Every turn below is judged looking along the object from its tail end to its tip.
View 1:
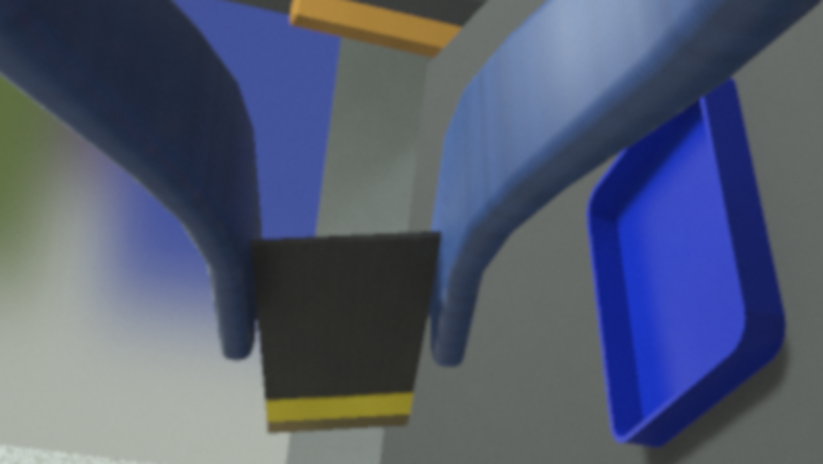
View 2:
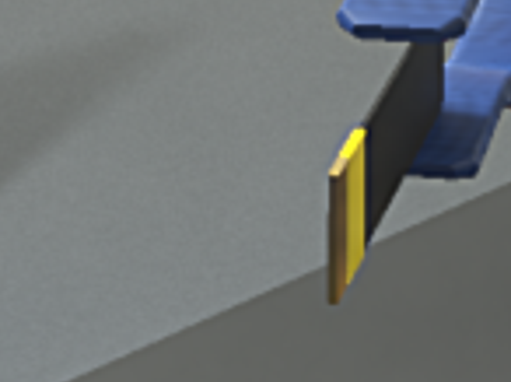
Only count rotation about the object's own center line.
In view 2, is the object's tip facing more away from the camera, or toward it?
toward

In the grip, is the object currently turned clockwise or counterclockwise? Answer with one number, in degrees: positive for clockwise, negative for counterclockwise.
-6
